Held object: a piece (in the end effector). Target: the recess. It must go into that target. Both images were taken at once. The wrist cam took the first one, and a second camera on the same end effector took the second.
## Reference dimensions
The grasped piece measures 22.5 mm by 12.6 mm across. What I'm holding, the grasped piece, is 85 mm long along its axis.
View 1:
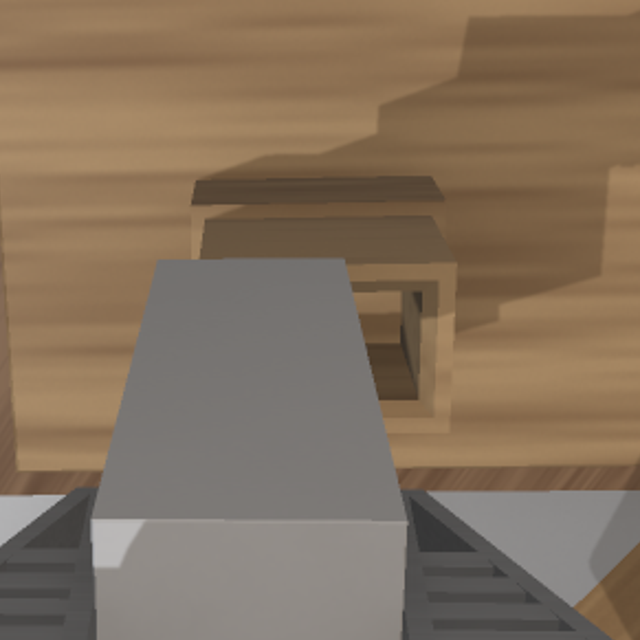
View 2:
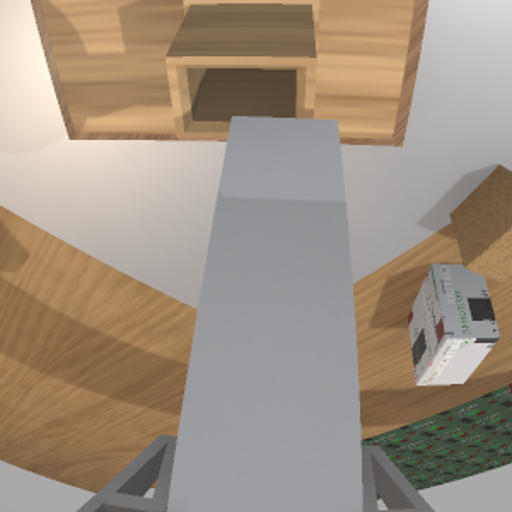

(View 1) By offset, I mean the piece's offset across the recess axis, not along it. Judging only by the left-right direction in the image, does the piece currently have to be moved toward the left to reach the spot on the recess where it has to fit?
No
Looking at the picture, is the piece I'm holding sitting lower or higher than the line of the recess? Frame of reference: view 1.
higher
